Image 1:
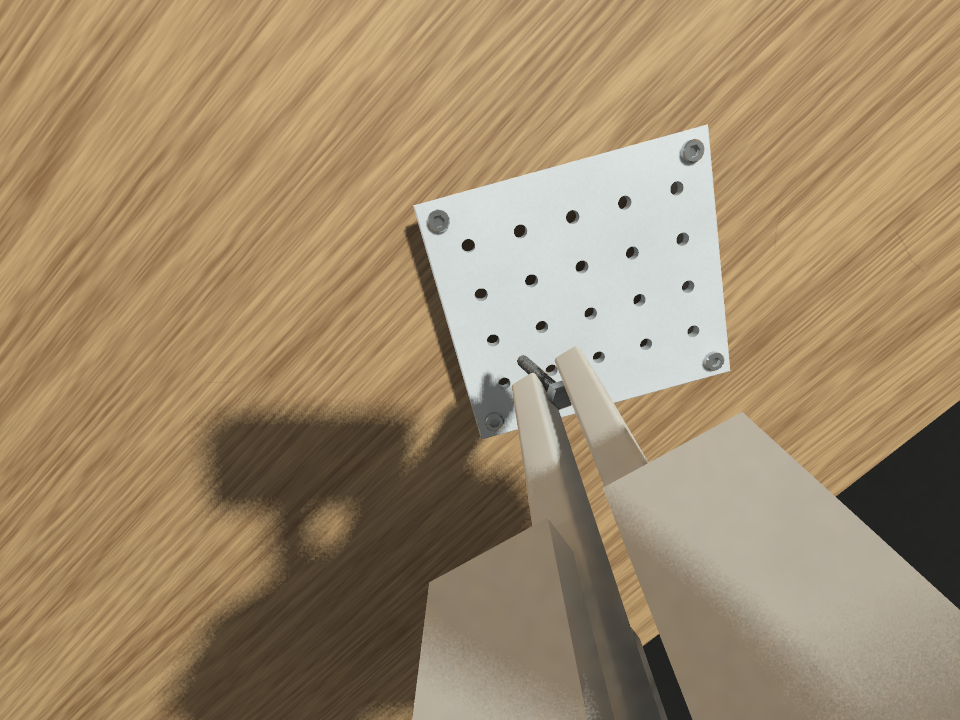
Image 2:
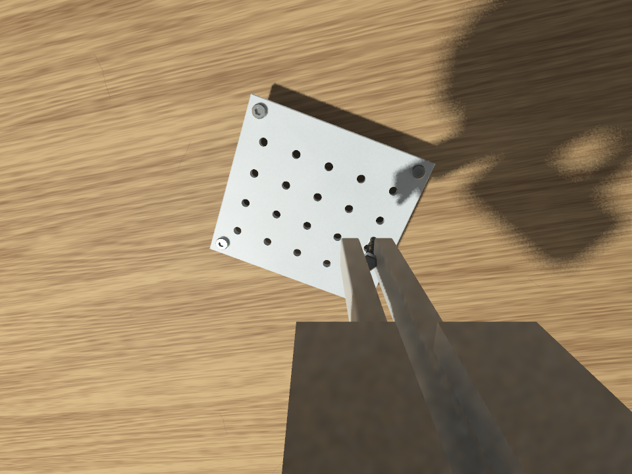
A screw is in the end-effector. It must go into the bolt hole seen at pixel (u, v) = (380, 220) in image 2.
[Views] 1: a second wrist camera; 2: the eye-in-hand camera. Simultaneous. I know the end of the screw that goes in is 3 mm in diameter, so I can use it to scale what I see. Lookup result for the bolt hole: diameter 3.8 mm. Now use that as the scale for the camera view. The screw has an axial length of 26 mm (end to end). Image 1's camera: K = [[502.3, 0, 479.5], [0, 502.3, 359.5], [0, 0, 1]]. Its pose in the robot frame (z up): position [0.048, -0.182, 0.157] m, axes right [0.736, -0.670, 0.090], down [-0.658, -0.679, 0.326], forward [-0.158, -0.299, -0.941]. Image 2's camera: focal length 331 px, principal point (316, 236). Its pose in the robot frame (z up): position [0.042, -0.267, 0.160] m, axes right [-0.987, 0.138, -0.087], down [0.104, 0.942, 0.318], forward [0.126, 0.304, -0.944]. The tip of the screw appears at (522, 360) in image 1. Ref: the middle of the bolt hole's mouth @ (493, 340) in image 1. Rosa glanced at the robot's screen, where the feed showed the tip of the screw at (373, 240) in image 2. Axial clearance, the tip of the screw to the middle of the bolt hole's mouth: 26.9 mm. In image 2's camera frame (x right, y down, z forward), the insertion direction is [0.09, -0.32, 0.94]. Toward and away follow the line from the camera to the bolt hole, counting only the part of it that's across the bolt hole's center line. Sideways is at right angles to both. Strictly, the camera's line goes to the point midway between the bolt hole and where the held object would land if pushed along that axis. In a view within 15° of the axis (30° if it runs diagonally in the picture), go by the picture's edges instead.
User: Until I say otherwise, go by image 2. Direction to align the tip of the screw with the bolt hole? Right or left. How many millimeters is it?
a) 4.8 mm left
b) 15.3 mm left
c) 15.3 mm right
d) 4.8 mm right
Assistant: d
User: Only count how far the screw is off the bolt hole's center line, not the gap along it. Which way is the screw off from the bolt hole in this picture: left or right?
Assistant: left
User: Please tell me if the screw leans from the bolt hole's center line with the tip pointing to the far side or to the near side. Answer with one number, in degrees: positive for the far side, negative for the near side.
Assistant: 5
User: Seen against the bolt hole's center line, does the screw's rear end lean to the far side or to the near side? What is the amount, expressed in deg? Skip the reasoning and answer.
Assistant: Near side, 5 deg
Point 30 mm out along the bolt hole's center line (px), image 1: (507, 376)
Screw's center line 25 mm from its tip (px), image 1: (562, 396)
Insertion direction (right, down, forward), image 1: [-0.09, -0.33, 0.94]
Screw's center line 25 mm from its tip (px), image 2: (368, 262)
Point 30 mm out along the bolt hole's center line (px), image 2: (388, 243)
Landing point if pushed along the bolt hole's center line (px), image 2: (368, 220)
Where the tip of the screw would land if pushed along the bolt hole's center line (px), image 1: (507, 330)
